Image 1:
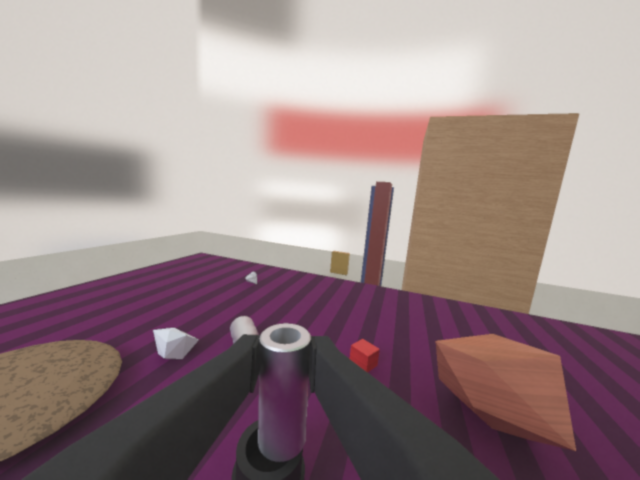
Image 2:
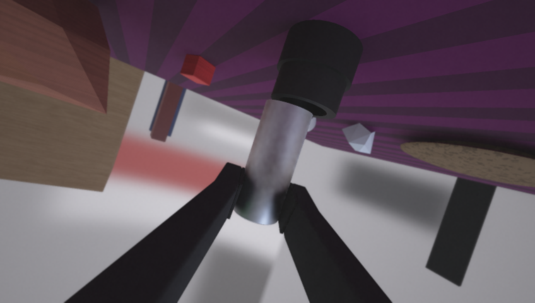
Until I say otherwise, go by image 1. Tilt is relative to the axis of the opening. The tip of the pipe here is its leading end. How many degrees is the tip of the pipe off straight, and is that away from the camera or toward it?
2°, toward the camera

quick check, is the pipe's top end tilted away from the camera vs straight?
yes

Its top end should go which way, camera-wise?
Toward the camera.

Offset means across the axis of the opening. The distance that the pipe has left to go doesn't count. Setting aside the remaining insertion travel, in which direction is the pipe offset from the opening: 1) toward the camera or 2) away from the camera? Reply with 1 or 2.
2

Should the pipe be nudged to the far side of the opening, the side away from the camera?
No

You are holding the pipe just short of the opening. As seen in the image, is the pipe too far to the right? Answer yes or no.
Yes

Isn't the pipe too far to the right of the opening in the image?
Yes
